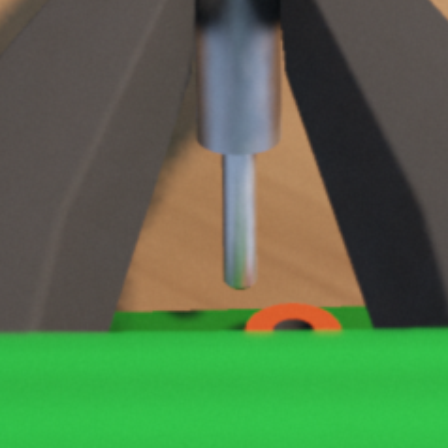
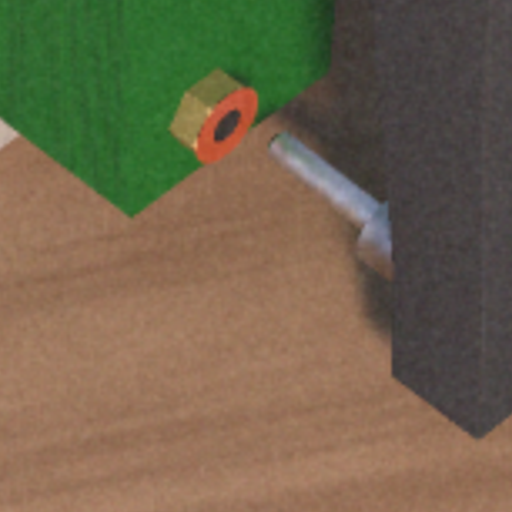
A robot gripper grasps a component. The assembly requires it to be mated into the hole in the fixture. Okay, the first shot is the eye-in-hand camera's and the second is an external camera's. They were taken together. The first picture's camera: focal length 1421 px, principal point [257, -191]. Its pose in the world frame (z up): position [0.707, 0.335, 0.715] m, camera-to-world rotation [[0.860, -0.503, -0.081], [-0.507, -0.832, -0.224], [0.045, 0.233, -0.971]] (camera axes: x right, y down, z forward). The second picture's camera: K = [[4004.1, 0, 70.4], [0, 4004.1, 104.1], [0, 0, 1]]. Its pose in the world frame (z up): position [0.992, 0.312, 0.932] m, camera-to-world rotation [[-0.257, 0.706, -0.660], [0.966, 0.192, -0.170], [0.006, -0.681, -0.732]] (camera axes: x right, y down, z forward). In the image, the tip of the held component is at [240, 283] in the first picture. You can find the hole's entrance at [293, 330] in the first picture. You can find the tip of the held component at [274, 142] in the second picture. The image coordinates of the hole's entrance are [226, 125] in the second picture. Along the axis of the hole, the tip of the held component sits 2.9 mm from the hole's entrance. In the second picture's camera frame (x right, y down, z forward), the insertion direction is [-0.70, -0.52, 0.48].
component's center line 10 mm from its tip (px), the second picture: [334, 188]
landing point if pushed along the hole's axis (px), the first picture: [240, 305]
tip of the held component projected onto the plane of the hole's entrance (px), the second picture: [258, 130]
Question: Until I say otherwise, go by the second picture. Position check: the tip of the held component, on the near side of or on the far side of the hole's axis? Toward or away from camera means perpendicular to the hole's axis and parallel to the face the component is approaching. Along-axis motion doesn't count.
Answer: far side
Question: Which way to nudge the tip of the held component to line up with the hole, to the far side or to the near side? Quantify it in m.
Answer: near side, 0.008 m
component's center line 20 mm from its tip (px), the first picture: [238, 120]
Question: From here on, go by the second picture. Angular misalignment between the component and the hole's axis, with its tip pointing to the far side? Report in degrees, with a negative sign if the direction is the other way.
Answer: -3
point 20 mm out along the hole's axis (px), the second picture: [347, 214]
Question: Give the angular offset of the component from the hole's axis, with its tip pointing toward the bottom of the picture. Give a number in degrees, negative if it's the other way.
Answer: -1
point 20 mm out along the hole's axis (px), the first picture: [294, 168]
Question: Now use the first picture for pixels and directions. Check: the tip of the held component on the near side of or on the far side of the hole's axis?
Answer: far side
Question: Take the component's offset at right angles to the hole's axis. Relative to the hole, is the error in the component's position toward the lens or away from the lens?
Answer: Away from the lens
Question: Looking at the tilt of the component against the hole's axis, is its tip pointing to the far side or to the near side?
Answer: near side
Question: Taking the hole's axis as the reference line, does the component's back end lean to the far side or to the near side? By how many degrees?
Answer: far side, 3°
